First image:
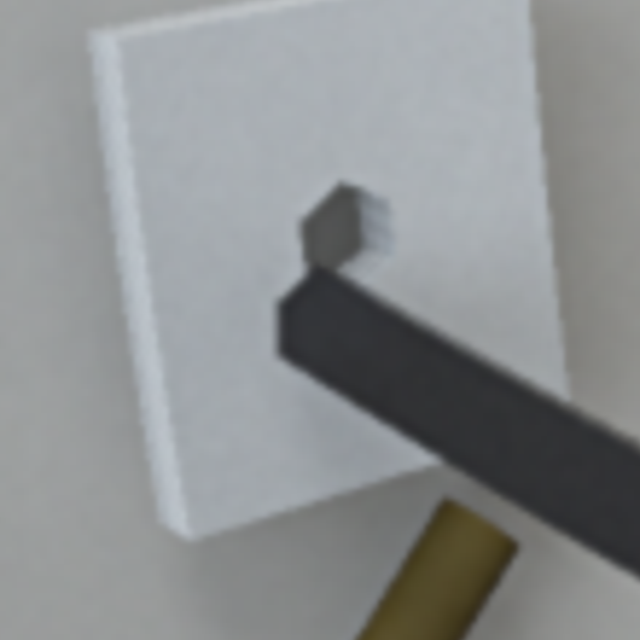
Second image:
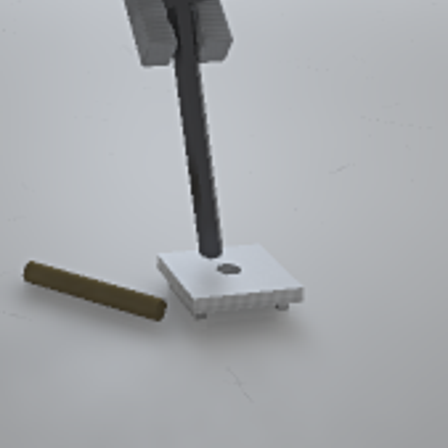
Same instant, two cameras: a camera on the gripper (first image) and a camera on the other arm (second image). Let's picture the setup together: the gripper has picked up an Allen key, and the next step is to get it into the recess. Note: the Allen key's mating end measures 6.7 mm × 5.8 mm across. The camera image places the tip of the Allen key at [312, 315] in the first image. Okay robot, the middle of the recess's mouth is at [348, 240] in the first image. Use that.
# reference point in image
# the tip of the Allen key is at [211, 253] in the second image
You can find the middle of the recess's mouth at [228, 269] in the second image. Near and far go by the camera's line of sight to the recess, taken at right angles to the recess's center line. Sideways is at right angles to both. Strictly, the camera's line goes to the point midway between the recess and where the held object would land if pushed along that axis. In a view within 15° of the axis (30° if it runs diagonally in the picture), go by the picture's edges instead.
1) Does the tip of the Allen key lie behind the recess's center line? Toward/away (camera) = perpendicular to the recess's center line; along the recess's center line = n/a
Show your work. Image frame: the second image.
The second image: tip at [211, 253], recess at [228, 269]
The first image: tip at [312, 315], recess at [348, 240]
Let g be the gap along the axis, d the offset away from the second image's camera, and s the offset to the right in the second image
s ≈ -4.5 mm
In the second image it looks 3.8 mm out along the axis: 0.91 g + 0.42 d = 3.8
In the first image it looks -0.6 mm out along the axis: 0.5 g - 0.86 d - 0.11 s = -0.6
Solving: g = 2.8 mm, d = 2.9 mm
Final answer: Yes

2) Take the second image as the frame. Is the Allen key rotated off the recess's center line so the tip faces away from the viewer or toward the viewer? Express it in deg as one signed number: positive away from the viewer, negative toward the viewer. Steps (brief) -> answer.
If it were straight, the Allen key would be seen about 66° from end-on
It's seen about 56° from end-on
Its rear end leans 66 - 56 = 10° toward the viewer, so its tip points away from the viewer
Final answer: 10

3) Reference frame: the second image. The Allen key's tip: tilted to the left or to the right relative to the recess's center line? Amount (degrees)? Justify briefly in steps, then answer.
Tip at [211, 253]
50 mm back along its center line: [190, 91]
If it were straight, that would be at [217, 78]
The difference has a component of 25.8 px to the left
At about 3.95 px/mm, that's 25.8 / 3.95 = 6.5 mm
Its rear end leans asin(6.5 / 50) = 7° that way, so its tip points to the right
Final answer: 7° right

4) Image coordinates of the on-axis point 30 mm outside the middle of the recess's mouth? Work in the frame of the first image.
[624, 338]

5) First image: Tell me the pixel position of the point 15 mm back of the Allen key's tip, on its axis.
[466, 408]

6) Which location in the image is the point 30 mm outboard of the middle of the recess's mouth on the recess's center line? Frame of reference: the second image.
[232, 165]

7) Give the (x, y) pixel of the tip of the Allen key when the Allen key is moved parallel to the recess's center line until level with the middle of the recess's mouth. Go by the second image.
[211, 263]

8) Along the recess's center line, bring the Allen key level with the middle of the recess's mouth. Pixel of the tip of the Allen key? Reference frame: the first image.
[290, 306]

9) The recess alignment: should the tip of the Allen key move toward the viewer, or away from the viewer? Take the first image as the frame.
Away

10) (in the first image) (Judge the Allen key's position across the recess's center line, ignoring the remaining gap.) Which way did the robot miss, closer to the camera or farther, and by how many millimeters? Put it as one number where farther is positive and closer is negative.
-2.2 mm

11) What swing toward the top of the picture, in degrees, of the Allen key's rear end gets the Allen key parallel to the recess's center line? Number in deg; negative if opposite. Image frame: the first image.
6

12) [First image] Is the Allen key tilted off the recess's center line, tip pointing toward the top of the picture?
Yes
